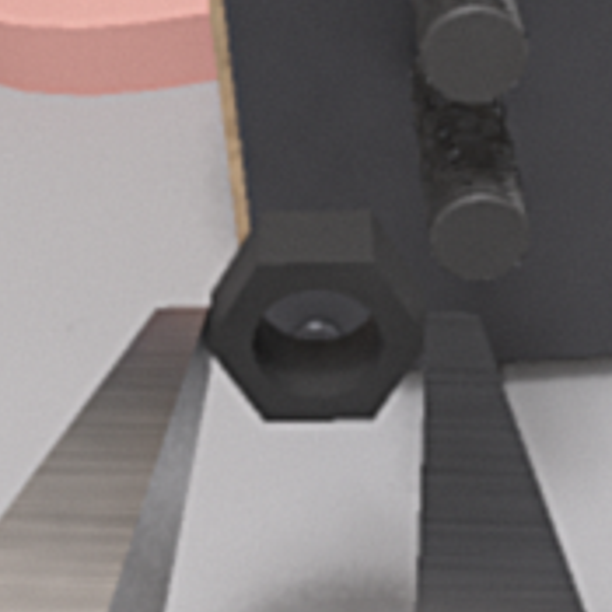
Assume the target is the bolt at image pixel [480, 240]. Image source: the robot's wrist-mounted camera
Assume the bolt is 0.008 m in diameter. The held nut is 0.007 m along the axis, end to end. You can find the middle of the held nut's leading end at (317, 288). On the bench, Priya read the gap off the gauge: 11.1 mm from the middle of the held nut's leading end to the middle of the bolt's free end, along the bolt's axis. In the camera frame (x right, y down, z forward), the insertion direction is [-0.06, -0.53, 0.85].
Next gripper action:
Move the held nut 12.2 mm right and 4.4 mm to the far side. Then push it straight on.
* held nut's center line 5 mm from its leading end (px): (317, 329)
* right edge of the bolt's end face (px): (530, 235)
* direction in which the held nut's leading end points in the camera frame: [-0.05, -0.51, 0.86]
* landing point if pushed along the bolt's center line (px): (316, 206)
